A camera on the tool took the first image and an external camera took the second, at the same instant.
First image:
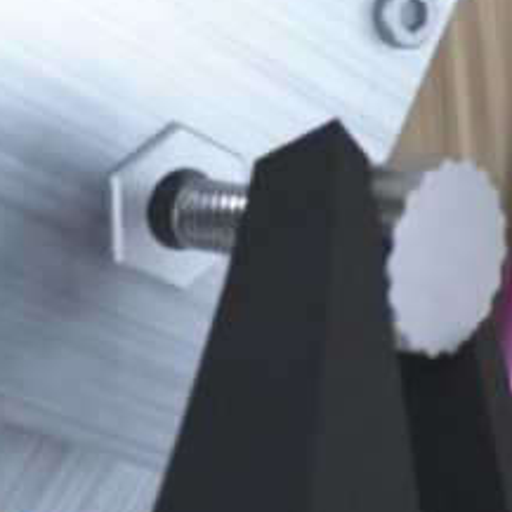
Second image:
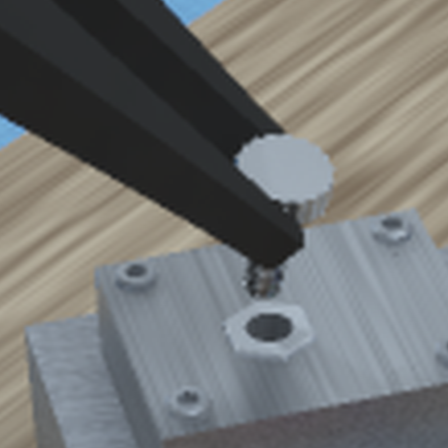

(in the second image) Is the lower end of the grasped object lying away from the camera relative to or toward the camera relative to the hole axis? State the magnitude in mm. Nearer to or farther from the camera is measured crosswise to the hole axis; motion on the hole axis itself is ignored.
2.4 mm away
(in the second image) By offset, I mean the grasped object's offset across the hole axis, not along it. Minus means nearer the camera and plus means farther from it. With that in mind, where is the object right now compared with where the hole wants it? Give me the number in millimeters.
+2.4 mm
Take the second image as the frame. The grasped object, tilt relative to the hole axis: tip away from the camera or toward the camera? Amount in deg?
9° away
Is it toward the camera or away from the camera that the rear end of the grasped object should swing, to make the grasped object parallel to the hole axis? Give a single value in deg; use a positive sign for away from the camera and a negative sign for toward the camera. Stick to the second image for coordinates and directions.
9
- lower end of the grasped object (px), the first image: [197, 213]
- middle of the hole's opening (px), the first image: [183, 209]
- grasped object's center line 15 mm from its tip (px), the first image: [340, 238]
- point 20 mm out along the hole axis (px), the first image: [325, 254]
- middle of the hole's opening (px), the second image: [269, 327]
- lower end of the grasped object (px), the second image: [261, 286]
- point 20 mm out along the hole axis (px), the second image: [265, 220]
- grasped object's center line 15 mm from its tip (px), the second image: [275, 217]
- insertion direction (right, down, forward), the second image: [0.01, 0.76, 0.65]
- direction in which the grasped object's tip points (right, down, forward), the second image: [-0.17, 0.64, 0.75]
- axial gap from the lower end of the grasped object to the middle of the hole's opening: 5.9 mm
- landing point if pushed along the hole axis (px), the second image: [262, 317]
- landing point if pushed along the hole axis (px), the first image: [158, 201]
